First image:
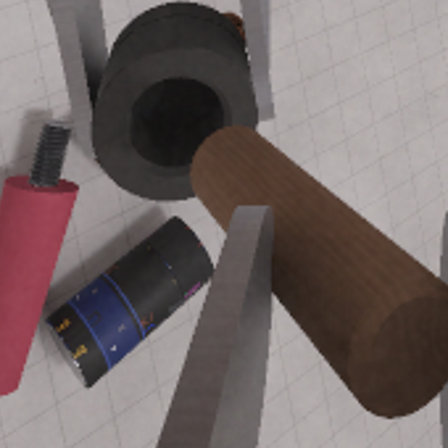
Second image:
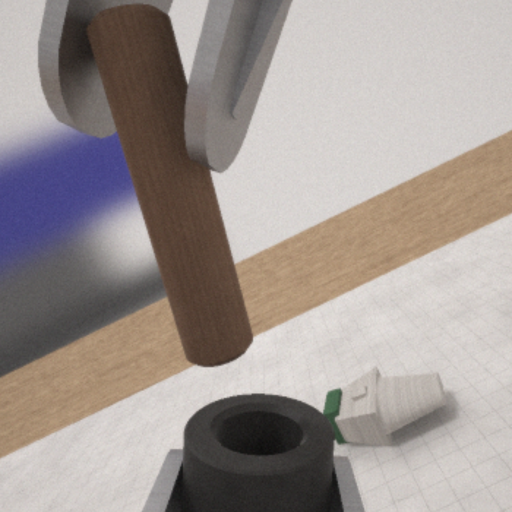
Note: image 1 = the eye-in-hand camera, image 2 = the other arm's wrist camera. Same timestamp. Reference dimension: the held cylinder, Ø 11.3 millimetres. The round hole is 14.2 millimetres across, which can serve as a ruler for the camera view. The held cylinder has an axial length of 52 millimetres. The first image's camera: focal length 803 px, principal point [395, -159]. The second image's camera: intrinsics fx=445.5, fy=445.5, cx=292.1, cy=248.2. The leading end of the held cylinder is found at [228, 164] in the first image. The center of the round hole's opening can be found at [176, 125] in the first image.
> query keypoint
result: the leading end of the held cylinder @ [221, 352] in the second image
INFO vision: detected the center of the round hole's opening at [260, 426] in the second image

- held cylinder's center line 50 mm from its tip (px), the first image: [405, 343]
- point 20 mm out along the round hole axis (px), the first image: [173, 195]
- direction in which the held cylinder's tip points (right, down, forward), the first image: [-0.48, 0.05, 0.88]
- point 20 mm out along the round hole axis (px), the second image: [266, 306]
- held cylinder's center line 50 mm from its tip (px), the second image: [130, 28]
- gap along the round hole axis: 11.4 mm
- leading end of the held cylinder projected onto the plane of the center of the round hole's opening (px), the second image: [219, 418]
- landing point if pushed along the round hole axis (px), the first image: [225, 128]
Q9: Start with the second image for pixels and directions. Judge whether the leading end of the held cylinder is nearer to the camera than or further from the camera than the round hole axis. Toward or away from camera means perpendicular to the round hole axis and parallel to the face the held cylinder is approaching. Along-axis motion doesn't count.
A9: further
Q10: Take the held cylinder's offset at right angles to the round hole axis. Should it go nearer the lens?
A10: Yes
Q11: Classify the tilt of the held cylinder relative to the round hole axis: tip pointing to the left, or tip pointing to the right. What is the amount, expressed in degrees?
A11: right, 16.0 degrees
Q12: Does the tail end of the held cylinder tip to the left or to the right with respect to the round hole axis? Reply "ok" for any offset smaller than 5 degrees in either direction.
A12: left
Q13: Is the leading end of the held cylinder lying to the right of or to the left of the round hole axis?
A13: left
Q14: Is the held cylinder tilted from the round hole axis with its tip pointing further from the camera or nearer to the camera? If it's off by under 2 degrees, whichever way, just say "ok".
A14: further
